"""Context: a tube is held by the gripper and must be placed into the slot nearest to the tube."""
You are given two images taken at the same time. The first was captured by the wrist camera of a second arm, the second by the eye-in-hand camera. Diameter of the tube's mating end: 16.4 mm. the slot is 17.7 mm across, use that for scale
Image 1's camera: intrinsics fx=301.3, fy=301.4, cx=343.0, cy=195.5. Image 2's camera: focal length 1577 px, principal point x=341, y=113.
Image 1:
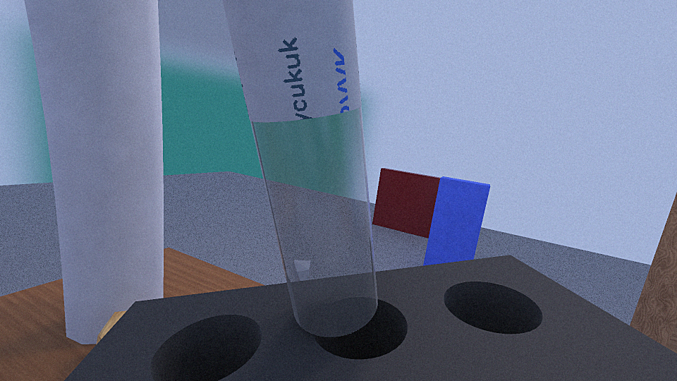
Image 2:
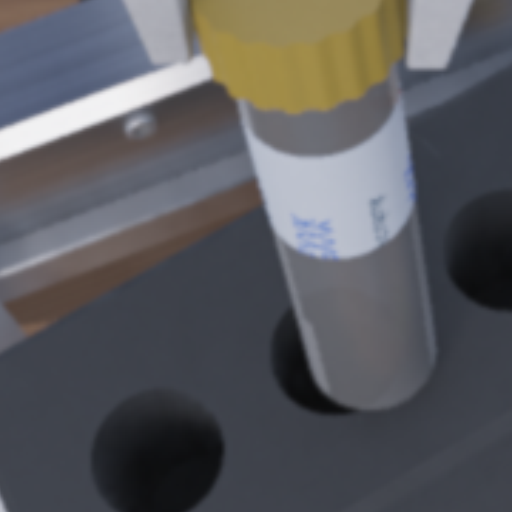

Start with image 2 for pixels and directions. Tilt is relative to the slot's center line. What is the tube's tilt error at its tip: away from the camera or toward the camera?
The tip is off by 9° toward the camera.
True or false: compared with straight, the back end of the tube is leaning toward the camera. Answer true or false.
false
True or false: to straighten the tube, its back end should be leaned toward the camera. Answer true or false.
true
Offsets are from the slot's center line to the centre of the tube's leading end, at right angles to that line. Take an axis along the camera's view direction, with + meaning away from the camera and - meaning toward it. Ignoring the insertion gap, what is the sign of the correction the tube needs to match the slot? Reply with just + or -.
+
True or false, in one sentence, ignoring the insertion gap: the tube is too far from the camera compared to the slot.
False, it is not too far from the camera.
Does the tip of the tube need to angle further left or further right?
Further right
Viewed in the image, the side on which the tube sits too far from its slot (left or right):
Right
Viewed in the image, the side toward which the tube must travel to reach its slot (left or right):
Left
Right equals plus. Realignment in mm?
-4 mm
